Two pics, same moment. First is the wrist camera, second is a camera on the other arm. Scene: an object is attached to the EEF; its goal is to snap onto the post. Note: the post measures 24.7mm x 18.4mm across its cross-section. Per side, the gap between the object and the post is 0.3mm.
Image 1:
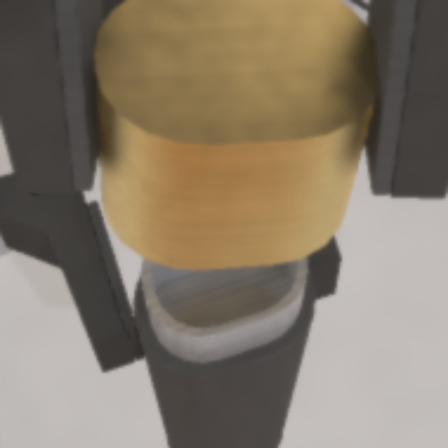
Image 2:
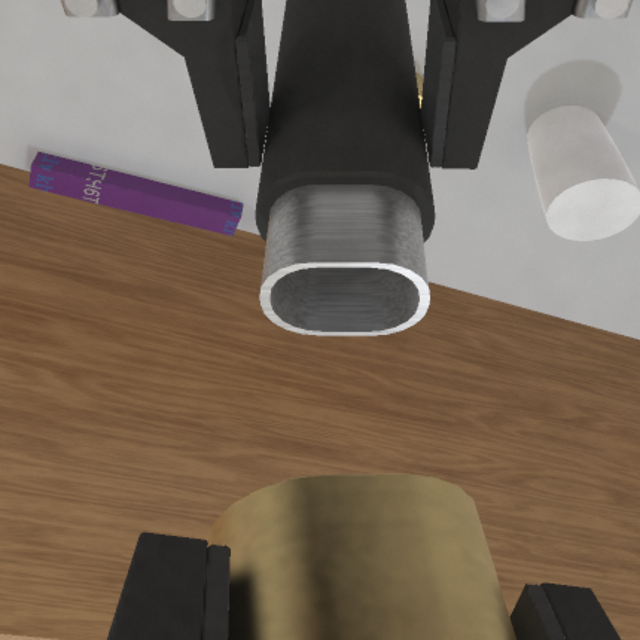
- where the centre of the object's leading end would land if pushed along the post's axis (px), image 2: x=344, y=301

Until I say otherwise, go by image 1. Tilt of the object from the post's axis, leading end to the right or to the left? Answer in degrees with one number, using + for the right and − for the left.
-4

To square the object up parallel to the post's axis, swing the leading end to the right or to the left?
right

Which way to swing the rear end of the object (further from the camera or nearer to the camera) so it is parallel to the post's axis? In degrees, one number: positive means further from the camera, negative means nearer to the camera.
-13
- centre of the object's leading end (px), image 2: x=343, y=539
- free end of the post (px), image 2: x=344, y=301

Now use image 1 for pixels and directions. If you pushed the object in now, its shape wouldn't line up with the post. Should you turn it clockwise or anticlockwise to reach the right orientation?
Turn it anticlockwise.

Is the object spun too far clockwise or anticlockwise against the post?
clockwise
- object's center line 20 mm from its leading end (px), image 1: x=237, y=74
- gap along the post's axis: 29.9 mm
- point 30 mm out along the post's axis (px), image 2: x=343, y=540
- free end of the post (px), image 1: x=224, y=267
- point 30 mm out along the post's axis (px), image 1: x=224, y=184
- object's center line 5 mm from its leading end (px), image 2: x=350, y=590

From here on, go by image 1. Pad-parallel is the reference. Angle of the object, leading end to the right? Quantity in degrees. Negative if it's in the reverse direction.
-4

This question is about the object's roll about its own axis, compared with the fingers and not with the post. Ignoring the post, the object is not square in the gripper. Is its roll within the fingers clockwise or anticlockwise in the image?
Anticlockwise

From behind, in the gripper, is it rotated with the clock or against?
against
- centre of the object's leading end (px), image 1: x=224, y=186
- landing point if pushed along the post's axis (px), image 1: x=224, y=268

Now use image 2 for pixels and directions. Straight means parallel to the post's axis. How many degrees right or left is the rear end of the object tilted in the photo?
8° right.

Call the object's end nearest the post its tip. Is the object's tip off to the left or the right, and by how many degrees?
The left, 8°
